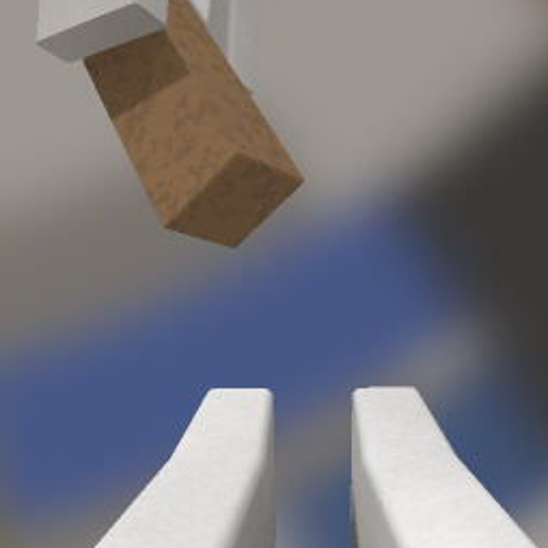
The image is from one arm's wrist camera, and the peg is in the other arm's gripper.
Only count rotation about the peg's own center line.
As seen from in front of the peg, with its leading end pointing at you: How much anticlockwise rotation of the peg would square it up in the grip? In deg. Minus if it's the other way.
-8
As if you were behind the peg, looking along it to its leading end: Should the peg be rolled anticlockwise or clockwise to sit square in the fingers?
Anticlockwise
